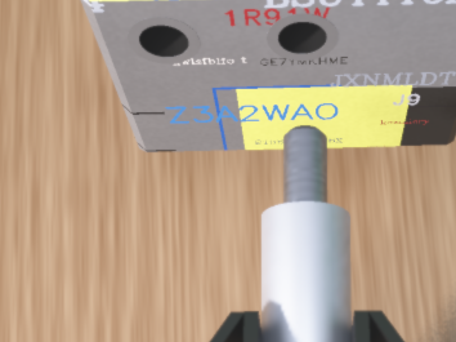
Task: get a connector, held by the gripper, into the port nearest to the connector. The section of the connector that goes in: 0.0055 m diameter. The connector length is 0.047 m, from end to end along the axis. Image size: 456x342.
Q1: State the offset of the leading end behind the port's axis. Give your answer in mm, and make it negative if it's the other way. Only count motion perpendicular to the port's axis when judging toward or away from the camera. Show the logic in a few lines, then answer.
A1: Leading end at [305, 131], port at [302, 38]
Gap along the axis ≈ 12.3 mm
Pushed straight in, it lands at [302, 44]
Its miss has a component of 6.8 px away from the viewer
Scale that way ≈ 5.13 px/mm
Offset = 6.8 / 5.13 = 1.3 mm
=> +1.3

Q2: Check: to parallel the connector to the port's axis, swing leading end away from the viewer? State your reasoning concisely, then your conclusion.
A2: If it were straight, the connector would be seen about 59° from end-on
It's seen about 65° from end-on
Its back end leans 65 - 59 = 6° away from the viewer, so its leading end points toward the viewer
=> yes

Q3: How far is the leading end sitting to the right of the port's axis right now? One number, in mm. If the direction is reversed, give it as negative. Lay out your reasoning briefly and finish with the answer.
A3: Leading end at [305, 131], port at [302, 38]
Gap along the axis ≈ 12.3 mm
Pushed straight in, it lands at [302, 44]
Its miss has a component of 0.2 px to the right
Scale that way ≈ 7.82 px/mm
Offset = 0.2 / 7.82 = 0.0 mm
=> 0.0
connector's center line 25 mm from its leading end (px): [306, 328]
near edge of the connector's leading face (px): [304, 125]
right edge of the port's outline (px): [326, 37]
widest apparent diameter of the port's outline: 49 px
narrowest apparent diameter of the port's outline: 32 px
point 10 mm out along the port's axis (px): [304, 109]
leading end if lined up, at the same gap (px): [304, 126]
